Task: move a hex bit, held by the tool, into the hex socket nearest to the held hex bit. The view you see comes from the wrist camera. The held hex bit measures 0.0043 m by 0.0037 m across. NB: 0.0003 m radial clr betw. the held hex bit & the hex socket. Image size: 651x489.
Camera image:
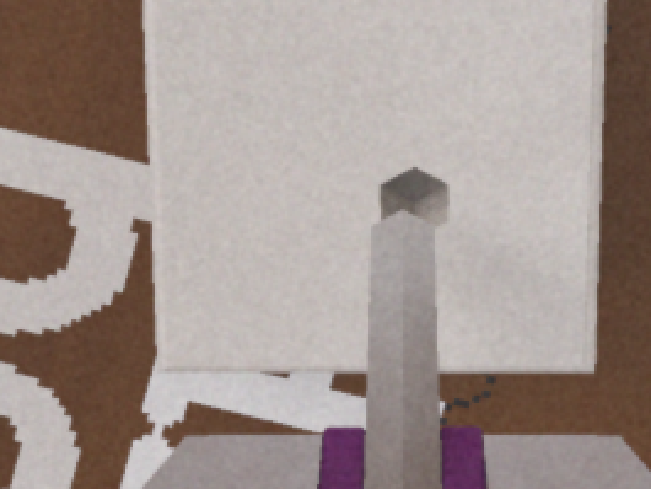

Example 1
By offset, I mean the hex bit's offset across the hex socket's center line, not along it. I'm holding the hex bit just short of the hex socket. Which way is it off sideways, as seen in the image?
Left.

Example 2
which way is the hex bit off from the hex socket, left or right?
left

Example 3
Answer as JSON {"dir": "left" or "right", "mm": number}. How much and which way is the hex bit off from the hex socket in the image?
{"dir": "left", "mm": 1}
